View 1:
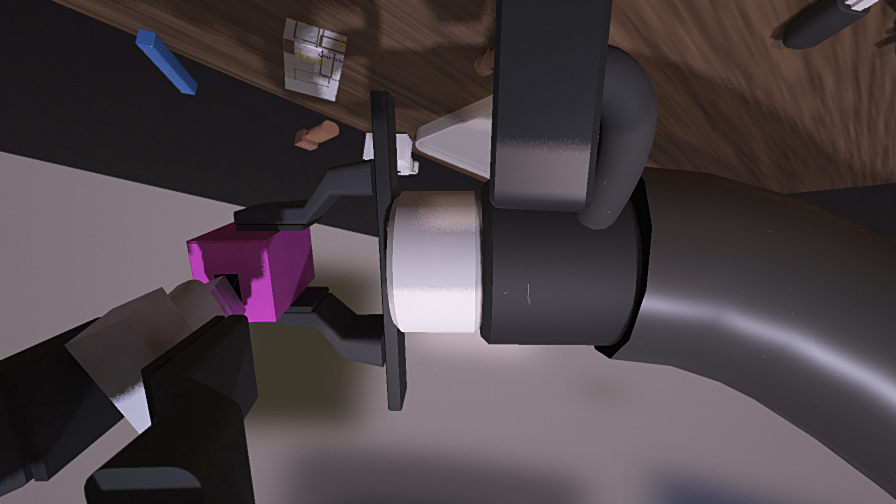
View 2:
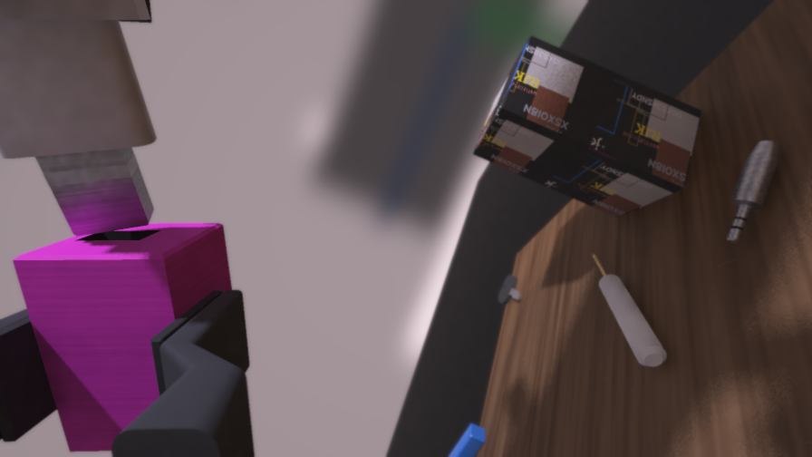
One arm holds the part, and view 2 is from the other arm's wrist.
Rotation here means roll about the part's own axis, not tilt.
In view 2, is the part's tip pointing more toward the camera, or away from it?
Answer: Away
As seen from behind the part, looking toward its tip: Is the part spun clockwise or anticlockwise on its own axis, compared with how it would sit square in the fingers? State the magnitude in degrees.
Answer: Anticlockwise, 21 degrees
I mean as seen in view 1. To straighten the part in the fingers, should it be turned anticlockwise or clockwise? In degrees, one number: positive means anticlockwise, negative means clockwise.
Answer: -21
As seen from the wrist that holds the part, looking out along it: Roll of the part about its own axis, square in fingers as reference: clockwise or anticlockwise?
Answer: Anticlockwise
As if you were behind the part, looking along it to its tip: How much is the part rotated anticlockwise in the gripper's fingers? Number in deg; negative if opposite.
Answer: 21
